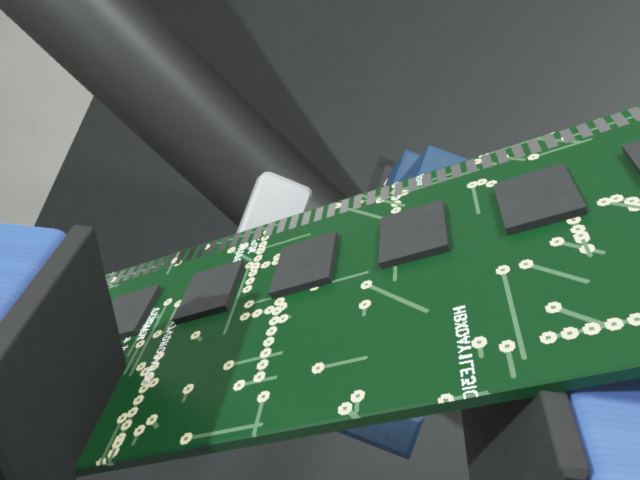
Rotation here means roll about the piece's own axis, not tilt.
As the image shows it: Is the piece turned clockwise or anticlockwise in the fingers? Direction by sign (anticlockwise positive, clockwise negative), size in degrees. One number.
27.4

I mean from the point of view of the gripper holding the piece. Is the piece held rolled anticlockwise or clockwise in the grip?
anticlockwise

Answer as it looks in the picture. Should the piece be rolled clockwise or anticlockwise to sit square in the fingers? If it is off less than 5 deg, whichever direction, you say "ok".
clockwise
